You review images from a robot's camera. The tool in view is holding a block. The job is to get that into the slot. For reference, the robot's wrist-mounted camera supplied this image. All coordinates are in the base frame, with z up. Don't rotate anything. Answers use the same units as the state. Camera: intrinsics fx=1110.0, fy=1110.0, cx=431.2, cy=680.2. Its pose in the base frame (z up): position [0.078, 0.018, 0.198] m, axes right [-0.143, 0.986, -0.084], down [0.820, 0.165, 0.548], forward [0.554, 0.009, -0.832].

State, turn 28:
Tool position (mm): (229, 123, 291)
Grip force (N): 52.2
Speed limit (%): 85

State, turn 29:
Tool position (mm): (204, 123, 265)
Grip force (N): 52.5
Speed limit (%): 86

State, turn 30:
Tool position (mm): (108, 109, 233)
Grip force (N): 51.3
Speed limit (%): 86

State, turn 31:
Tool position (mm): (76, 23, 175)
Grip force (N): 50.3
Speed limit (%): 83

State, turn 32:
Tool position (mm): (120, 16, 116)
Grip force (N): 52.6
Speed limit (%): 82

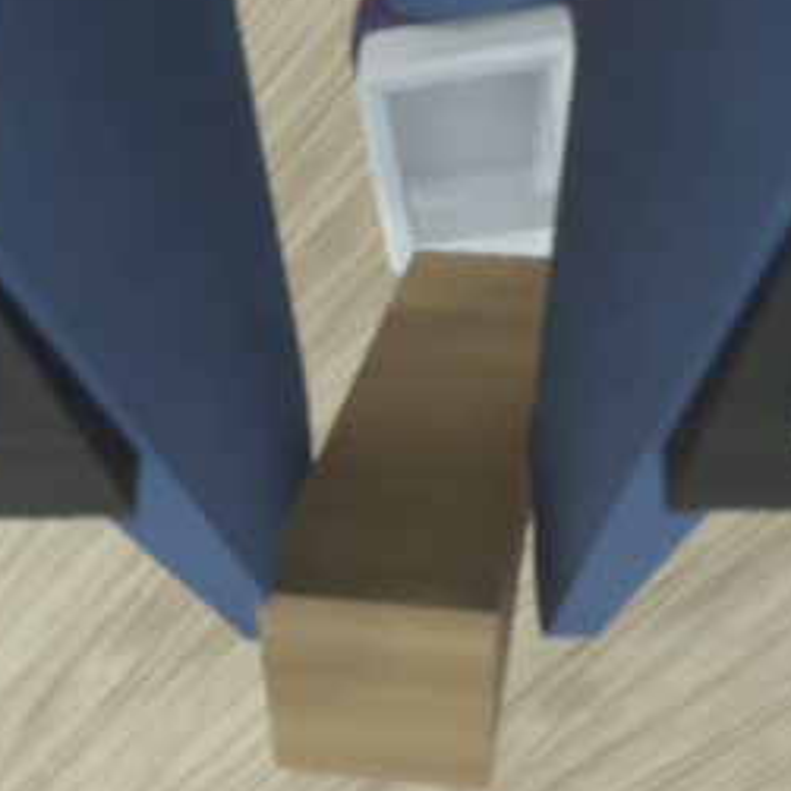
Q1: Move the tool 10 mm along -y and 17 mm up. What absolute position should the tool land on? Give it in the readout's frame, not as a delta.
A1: (120, 6, 133)

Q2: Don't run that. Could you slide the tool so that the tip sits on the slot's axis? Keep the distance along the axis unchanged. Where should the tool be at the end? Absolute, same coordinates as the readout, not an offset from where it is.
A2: (117, 15, 117)

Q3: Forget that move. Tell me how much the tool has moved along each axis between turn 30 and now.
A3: (12, -93, -117)
